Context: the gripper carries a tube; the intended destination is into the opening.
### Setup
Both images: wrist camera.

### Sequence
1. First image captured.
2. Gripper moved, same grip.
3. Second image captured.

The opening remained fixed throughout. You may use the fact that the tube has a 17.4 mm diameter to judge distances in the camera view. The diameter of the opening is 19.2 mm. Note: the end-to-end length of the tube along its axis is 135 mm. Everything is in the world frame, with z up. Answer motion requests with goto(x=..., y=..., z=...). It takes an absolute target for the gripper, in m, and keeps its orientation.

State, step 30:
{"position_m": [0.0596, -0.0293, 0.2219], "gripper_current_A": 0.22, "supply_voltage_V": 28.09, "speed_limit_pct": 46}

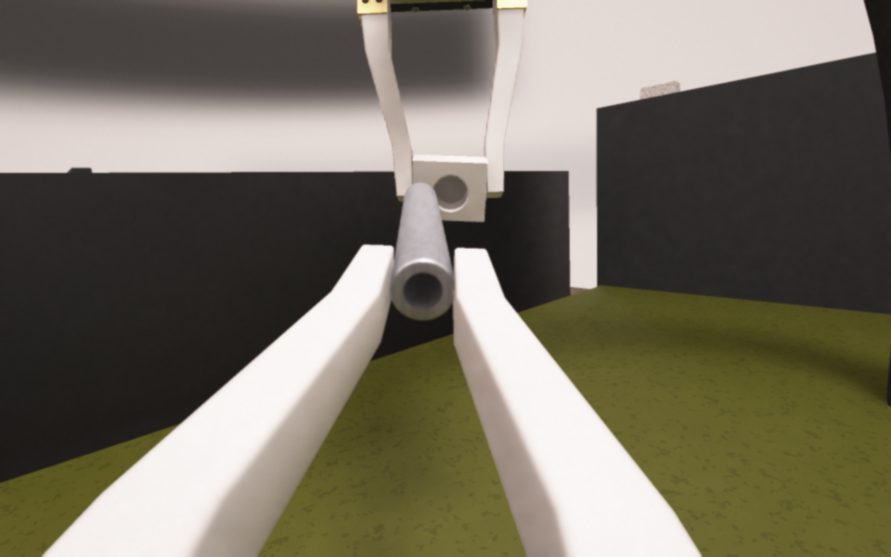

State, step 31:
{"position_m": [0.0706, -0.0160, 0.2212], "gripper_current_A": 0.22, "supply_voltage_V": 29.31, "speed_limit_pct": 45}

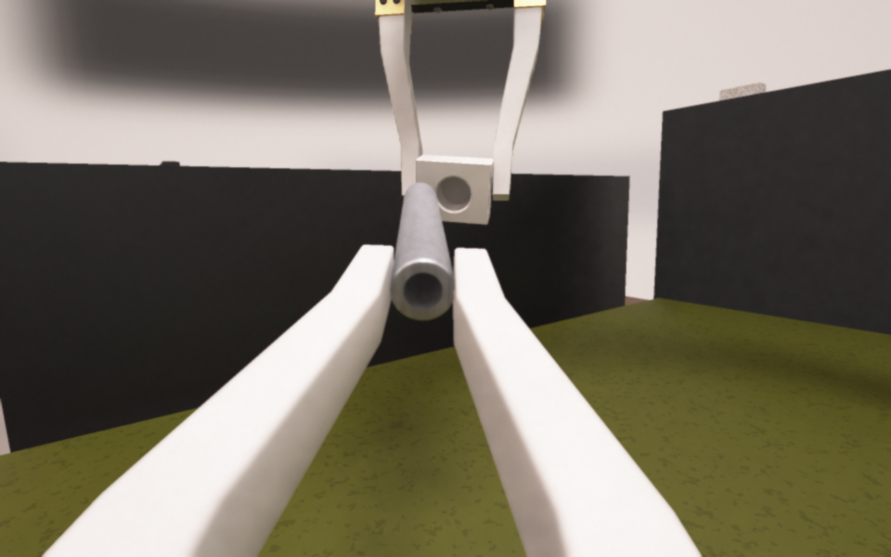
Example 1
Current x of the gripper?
0.0706 m
